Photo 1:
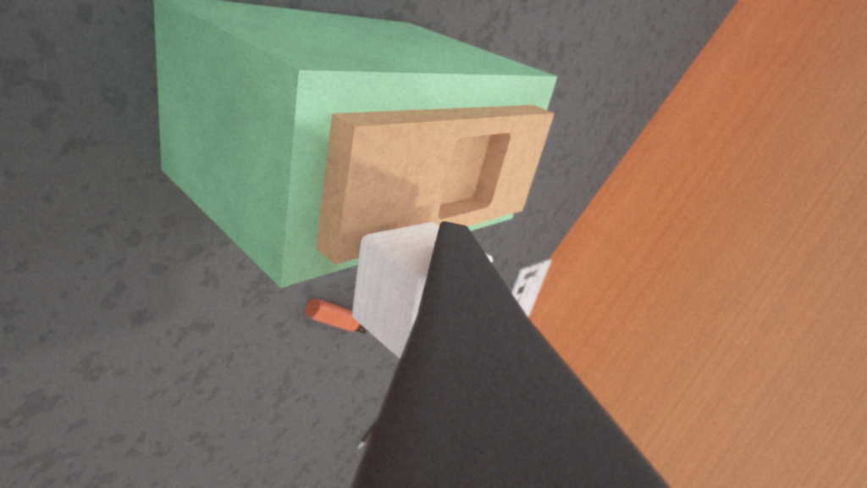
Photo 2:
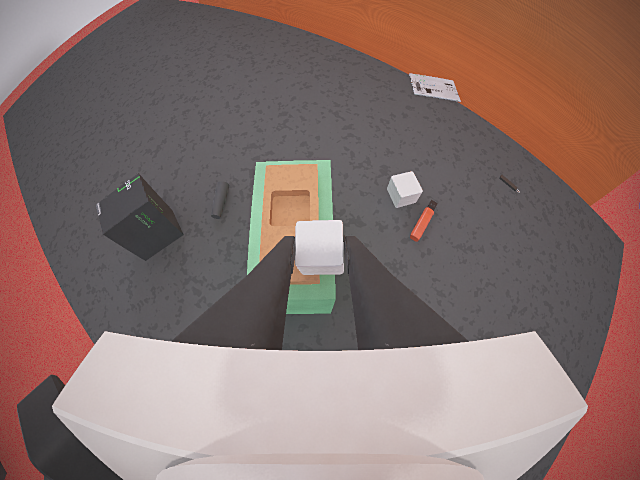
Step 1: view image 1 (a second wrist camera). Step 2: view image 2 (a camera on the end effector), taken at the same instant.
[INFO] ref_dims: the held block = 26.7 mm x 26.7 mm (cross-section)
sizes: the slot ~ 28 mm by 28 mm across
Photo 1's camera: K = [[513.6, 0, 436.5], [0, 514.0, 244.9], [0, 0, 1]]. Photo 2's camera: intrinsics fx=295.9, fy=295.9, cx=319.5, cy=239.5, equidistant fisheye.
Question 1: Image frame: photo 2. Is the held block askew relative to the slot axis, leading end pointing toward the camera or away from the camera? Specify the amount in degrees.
away, 2.8 degrees
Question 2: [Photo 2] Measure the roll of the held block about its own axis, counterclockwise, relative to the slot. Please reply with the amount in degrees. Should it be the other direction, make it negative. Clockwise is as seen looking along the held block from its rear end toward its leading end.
-1.1
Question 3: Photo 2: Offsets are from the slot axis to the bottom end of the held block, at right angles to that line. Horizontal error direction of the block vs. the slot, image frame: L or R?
R
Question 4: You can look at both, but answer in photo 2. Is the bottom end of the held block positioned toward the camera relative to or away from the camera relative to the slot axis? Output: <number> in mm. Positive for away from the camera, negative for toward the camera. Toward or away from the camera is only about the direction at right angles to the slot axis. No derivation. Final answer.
-38.8
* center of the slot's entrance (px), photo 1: (475, 175)
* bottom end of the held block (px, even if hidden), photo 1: (393, 268)
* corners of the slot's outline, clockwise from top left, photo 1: (456, 138), (512, 132), (490, 206), (436, 220)
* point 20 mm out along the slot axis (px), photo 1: (522, 201)
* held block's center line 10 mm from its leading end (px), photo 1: (415, 284)
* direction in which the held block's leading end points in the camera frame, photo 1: [-0.67, -0.41, 0.62]
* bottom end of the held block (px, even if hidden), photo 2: (322, 253)
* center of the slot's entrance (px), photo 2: (290, 207)
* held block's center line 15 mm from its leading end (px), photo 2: (320, 247)
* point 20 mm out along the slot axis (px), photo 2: (287, 193)
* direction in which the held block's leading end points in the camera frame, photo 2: [0.08, 0.30, 0.95]
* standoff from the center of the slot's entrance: 6.9 mm
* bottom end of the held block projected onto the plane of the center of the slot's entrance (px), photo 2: (322, 257)
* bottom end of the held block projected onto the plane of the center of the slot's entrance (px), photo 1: (378, 257)
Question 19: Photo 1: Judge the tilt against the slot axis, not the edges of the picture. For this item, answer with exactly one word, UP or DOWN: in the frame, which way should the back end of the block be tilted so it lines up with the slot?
DOWN
